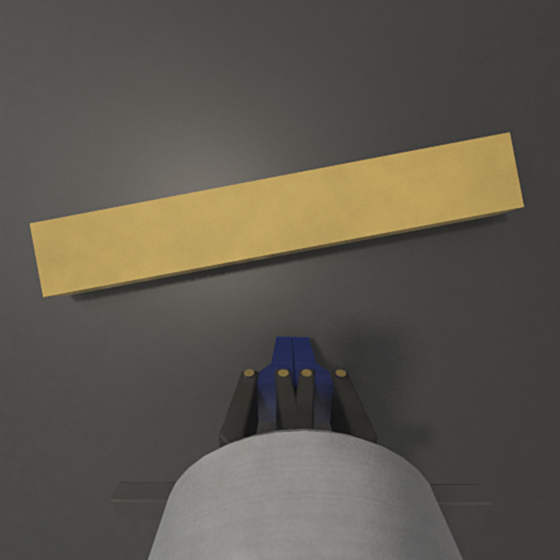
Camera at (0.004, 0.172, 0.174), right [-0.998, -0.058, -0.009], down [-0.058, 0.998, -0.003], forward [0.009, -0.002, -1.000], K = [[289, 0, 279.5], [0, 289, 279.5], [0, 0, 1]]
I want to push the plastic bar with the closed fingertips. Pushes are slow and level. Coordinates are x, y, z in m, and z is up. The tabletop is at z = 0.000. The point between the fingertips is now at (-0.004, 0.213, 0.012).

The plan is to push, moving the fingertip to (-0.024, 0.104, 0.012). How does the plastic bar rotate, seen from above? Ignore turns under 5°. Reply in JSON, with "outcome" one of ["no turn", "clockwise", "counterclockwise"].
{"outcome": "counterclockwise"}

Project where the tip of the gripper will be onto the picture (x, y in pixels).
(338, 161)

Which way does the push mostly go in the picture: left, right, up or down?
up
